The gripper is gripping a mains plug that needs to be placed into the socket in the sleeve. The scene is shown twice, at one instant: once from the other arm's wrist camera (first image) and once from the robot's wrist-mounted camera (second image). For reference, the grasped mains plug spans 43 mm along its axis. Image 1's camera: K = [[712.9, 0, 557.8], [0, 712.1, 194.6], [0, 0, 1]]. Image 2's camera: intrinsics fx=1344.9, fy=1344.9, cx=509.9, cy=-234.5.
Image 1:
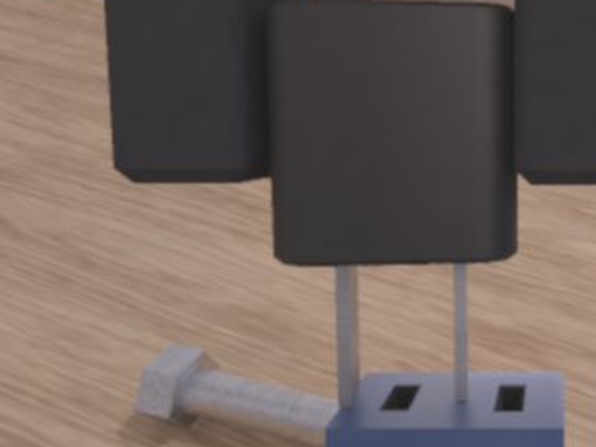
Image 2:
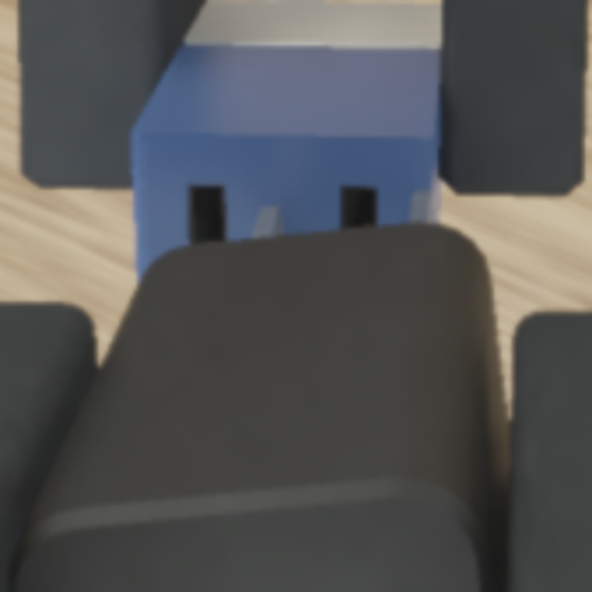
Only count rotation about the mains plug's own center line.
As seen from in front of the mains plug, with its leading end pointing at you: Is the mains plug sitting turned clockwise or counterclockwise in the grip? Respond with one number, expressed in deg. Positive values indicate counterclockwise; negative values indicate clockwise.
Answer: -7
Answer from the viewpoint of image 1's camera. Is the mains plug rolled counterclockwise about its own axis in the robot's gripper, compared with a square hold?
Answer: yes
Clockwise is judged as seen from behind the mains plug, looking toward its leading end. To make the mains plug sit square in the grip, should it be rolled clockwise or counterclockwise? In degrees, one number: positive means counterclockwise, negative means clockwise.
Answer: -7
